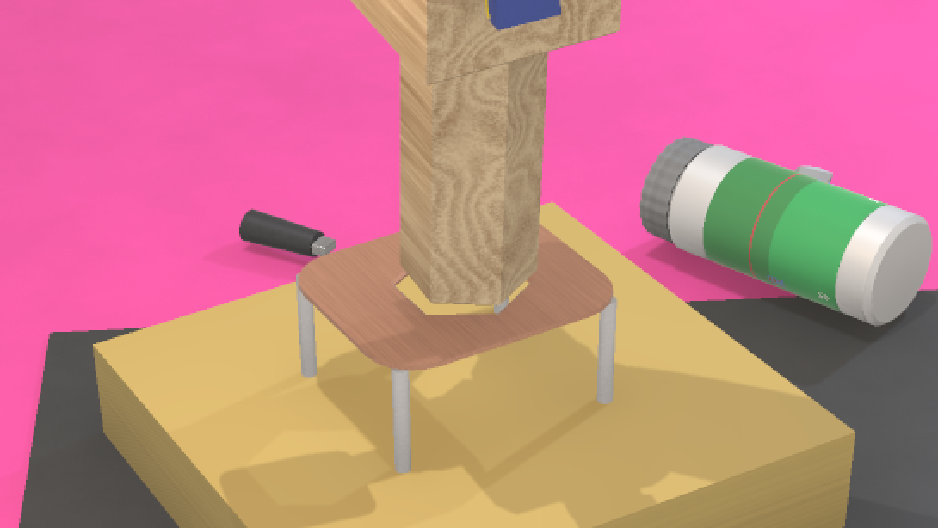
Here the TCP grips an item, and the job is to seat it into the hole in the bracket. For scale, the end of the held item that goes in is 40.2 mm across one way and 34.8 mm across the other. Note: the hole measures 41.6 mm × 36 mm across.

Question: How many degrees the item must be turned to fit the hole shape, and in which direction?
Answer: 3.8° counterclockwise
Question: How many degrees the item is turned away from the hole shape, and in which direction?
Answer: 3.8° clockwise
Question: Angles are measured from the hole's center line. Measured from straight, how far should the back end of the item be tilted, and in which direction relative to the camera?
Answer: 6.8°, away from the camera
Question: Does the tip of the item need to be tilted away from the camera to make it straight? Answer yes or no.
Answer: no
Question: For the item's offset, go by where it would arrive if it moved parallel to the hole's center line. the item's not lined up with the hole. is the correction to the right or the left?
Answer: to the left
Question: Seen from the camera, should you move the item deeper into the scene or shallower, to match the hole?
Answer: Deeper
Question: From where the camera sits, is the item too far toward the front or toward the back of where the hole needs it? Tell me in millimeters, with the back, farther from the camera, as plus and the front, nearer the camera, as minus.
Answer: -15.9 mm
